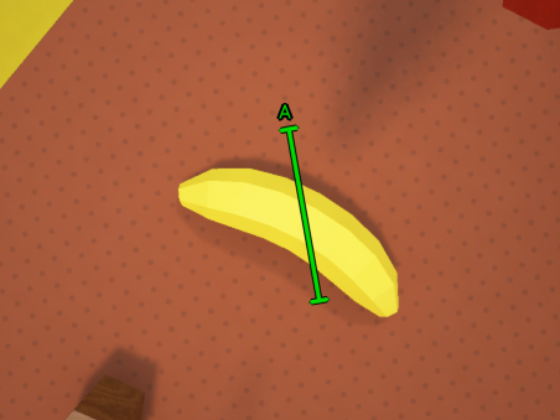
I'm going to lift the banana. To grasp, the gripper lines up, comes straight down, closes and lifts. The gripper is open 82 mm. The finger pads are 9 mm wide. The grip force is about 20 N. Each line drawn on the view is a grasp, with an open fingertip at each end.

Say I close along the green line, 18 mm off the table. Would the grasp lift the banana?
No.
